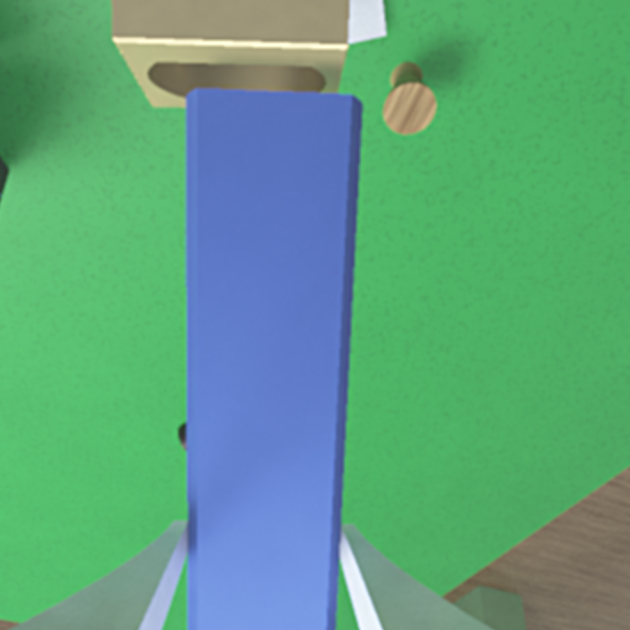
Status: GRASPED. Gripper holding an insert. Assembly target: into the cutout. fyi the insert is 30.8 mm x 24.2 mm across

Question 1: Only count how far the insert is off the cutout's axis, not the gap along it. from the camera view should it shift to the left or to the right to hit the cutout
to the left
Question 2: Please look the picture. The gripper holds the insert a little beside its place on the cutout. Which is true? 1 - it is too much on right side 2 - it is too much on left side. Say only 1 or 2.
1
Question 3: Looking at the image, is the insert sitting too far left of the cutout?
No
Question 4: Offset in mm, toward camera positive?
4.8 mm
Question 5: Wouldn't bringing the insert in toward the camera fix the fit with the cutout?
No
